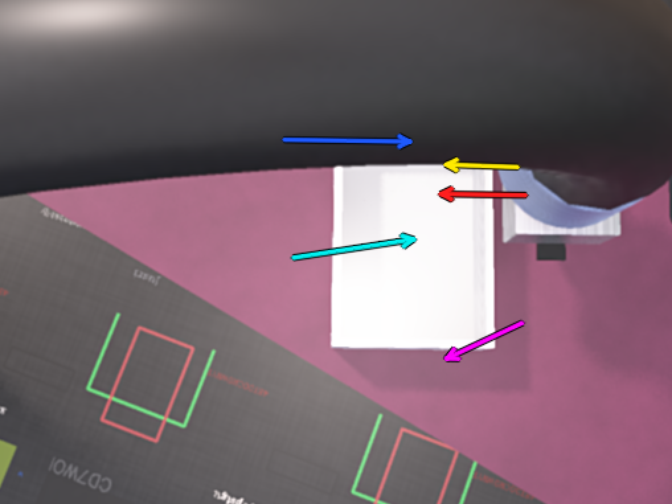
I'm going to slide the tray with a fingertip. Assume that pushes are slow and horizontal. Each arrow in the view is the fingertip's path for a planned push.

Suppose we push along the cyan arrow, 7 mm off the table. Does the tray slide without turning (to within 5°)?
Yes.
